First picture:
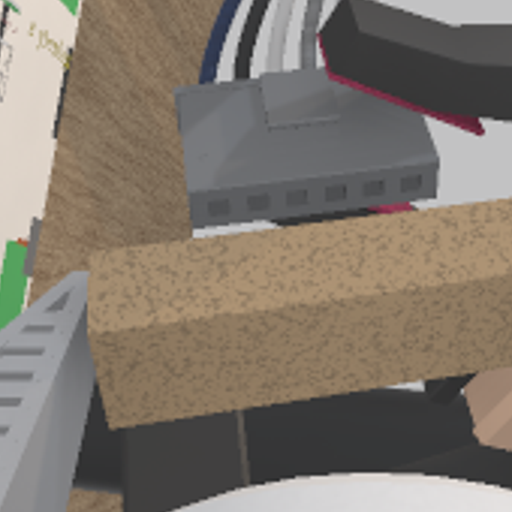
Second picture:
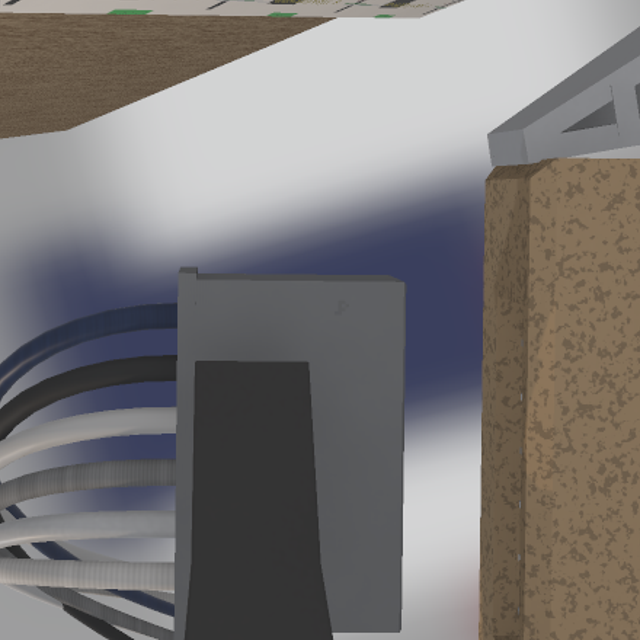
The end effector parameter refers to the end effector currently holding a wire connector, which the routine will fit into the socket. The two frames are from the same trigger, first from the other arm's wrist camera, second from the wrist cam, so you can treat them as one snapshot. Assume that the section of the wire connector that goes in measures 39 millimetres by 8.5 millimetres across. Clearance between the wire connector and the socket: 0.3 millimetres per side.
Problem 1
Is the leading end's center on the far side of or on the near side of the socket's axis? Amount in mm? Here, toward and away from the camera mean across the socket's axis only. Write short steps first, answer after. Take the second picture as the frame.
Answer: The second picture: leading end at (396, 447), socket at (507, 477)
The first picture: leading end at (316, 195), socket at (344, 266)
Let g be the gap along the axis, d the offset away from the second picture's camera, and s the offset downward in the second picture
s ≈ -3.3 mm
In the second picture it looks 12.0 mm out along the axis: 0.96 g + 0.3 d = 12.0
In the first picture it looks -1.6 mm across the axis (right is positive): 0.42 d + 0.91 s = -1.6
Solving: g = 11.5 mm, d = 3.3 mm
Answer: far side, 3.3 mm
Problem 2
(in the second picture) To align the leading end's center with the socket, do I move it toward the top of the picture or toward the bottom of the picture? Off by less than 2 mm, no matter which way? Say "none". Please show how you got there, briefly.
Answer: Leading end at (396, 447), socket at (507, 477)
Gap along the axis ≈ 11.6 mm
Pushed straight in, it lands at (496, 447)
Its miss has a component of 29.9 px toward the top of the picture
Scale that way ≈ 9.15 px/mm
Offset = 29.9 / 9.15 = 3.3 mm
Answer: down
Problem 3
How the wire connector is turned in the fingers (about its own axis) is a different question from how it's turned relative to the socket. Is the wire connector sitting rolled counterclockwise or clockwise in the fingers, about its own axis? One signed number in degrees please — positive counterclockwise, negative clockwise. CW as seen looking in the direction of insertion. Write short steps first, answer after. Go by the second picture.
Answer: Across its leading end, its midline runs from (394, 615) to (399, 278)
Square in the fingers, that would run from (413, 632) to (383, 293)
So it's rolled about 31° clockwise
Answer: -31
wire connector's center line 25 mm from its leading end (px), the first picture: (293, 95)
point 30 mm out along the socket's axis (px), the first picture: (313, 136)
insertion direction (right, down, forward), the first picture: [0.19, 0.61, -0.77]
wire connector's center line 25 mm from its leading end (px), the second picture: (179, 446)
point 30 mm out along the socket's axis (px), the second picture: (238, 476)
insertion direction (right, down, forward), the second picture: [1.00, 0.01, 0.03]
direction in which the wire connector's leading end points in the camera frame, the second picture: [1.00, 0.01, 0.02]
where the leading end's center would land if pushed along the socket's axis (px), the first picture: (328, 250)
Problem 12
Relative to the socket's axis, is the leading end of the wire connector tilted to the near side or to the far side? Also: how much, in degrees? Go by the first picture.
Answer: 0°
